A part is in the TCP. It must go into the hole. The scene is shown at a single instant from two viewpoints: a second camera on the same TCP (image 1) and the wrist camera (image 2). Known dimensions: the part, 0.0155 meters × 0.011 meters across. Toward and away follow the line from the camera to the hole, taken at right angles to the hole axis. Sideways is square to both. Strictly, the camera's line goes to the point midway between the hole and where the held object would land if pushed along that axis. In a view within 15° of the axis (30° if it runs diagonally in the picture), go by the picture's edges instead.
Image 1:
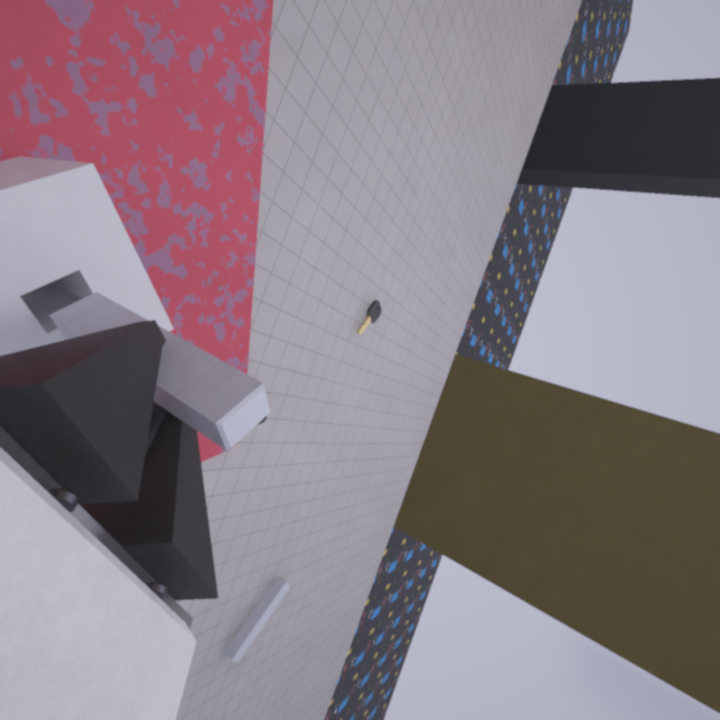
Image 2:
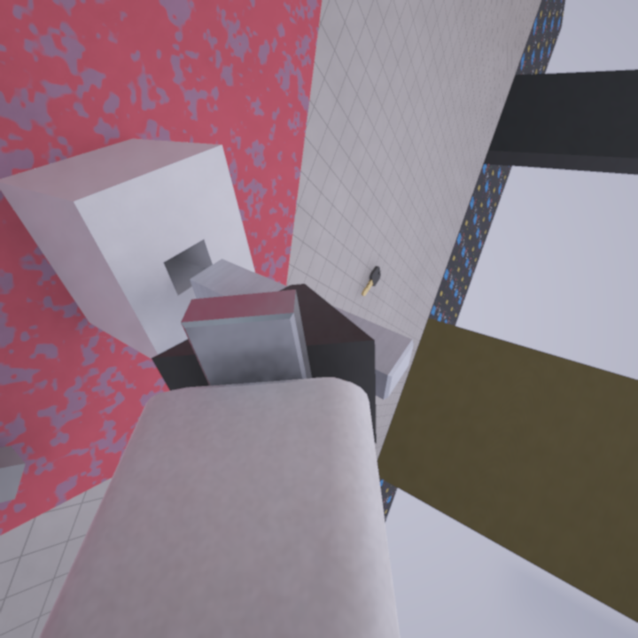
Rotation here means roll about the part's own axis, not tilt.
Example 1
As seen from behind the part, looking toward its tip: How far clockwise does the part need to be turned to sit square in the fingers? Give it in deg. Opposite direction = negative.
0
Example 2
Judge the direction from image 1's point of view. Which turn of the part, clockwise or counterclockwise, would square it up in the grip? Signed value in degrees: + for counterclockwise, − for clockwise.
0
